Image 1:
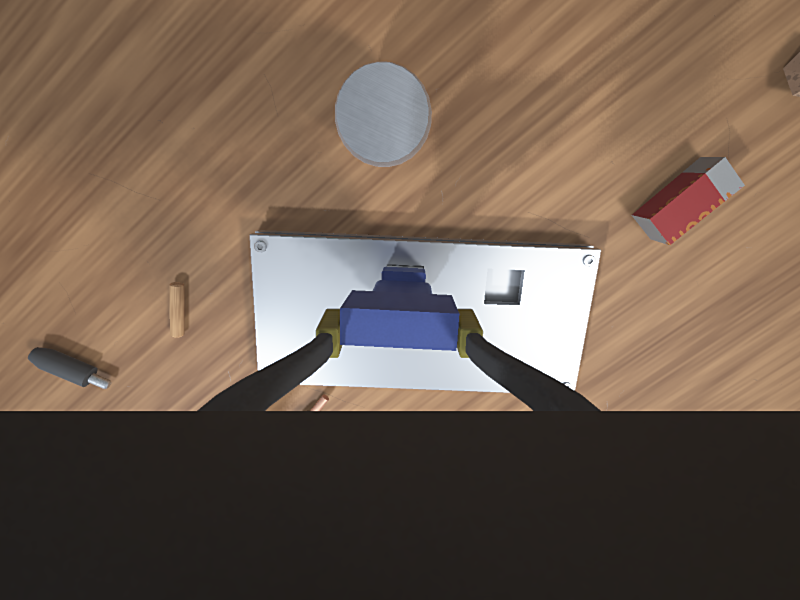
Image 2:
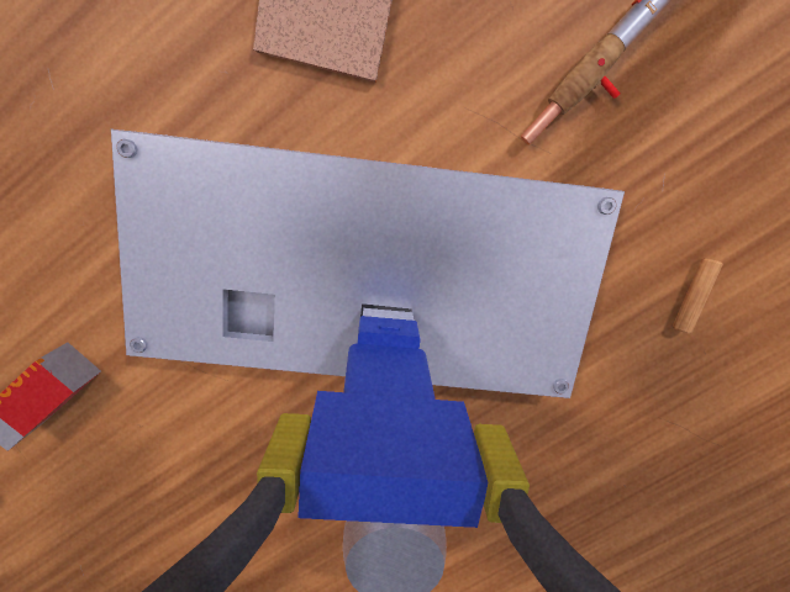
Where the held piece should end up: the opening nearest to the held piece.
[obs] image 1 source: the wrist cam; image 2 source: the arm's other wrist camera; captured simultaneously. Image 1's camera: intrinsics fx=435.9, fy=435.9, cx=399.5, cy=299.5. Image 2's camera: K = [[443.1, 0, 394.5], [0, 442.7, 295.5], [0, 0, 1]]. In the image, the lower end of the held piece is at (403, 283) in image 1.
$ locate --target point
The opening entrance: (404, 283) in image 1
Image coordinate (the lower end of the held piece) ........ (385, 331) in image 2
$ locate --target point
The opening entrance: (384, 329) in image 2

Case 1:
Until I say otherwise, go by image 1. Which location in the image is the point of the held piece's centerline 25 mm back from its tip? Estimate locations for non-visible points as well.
(402, 294)

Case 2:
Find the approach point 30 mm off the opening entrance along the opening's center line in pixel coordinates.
(405, 301)

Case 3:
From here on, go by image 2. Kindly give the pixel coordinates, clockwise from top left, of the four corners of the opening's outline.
(361, 303), (412, 309), (406, 355), (357, 350)

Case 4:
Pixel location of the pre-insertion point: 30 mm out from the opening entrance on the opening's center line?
(383, 365)

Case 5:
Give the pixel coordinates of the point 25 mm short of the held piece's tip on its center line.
(386, 366)

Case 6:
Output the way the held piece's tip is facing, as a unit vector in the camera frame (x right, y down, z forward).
[-0.04, -0.38, 0.93]

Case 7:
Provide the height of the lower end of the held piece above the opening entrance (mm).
1.1 mm

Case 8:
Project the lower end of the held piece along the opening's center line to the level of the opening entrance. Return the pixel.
(385, 330)

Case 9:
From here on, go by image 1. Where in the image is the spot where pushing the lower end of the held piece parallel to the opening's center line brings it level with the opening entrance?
(403, 283)

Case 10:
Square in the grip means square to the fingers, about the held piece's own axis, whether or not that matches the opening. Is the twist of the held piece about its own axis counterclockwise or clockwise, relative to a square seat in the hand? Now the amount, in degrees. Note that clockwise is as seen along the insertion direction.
clockwise, 3°

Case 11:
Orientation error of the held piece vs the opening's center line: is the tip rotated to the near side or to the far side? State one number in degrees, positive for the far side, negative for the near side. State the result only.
5

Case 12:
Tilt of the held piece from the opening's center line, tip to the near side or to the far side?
far side

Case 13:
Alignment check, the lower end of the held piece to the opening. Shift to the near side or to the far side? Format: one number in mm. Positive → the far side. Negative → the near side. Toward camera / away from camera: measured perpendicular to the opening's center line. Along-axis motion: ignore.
0.0
